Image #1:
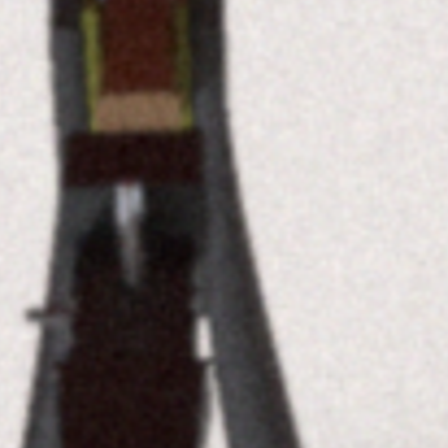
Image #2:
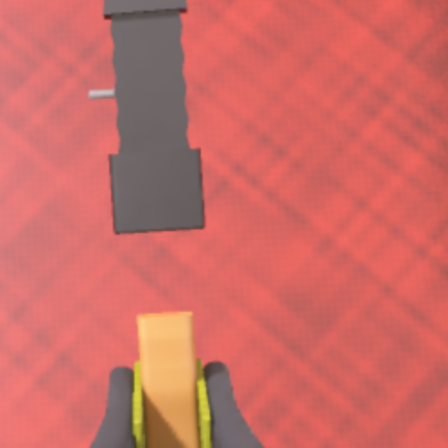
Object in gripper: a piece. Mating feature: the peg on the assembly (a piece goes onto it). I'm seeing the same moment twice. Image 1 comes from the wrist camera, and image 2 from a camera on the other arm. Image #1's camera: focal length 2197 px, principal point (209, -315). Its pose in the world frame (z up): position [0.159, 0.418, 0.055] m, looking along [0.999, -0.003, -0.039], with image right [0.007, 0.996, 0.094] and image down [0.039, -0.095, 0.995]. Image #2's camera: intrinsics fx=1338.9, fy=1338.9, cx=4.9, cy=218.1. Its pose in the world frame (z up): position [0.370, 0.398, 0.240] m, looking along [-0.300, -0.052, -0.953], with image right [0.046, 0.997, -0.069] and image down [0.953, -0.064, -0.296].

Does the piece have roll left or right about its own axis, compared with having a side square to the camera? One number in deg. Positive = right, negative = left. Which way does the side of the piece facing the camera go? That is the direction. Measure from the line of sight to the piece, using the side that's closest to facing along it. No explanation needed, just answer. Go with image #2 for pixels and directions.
0
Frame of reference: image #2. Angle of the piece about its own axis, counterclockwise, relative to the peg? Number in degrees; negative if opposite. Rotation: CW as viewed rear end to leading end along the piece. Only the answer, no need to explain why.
0
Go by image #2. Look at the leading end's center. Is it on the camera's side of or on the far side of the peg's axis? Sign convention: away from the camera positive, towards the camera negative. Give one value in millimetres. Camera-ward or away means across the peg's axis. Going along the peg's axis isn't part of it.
0
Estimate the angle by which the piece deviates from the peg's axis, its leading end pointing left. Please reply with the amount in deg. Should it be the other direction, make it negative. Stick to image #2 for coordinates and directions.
0
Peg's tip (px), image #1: (138, 132)
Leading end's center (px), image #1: (137, 192)
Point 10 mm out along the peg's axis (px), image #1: (137, 192)
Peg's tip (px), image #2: (164, 314)
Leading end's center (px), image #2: (159, 231)
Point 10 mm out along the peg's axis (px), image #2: (159, 231)
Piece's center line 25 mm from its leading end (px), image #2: (145, 22)
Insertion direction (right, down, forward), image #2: [0.06, 1.00, -0.01]
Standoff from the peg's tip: 10 mm
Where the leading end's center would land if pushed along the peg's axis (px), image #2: (164, 314)
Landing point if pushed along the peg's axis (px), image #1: (138, 132)
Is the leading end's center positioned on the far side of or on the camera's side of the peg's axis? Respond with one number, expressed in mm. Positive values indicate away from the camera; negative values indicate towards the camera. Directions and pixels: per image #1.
0
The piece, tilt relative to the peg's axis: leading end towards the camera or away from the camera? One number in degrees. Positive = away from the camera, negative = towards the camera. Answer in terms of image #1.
0
